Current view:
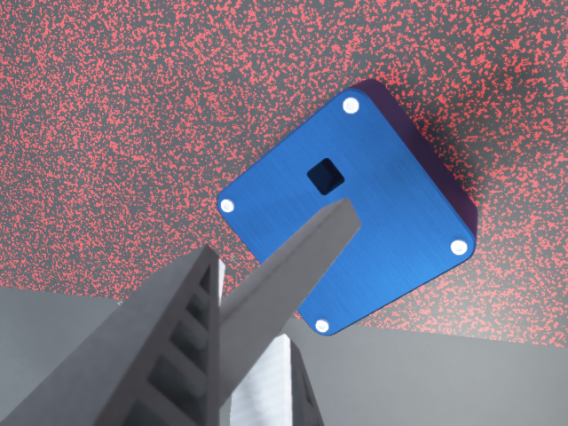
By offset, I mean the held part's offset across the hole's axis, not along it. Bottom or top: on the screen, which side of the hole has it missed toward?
bottom

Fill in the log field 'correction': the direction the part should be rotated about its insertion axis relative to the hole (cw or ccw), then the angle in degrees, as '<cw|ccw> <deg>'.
ccw 11

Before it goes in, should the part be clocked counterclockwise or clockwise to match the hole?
counterclockwise

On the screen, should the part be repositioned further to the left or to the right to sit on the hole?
It should be repositioned further to the left.

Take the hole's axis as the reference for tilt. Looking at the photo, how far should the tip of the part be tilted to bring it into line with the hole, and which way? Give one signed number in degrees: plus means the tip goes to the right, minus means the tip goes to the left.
-2°
